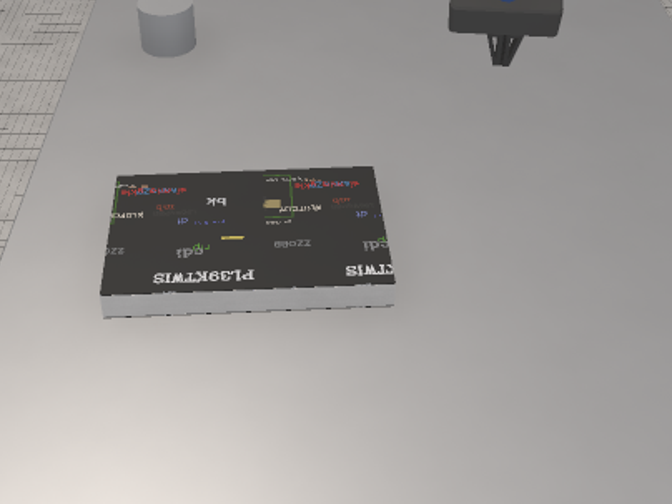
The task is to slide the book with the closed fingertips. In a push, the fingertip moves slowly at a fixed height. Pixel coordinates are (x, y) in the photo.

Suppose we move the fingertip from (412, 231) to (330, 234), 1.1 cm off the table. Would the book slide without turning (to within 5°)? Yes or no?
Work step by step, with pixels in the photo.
In the photo, it goes mostly left.
The center of mass is at (247, 237).
The push's line passes through the center of mass.
Pushing left, through the center of mass, slides it with almost no turn.
Answer: Yes
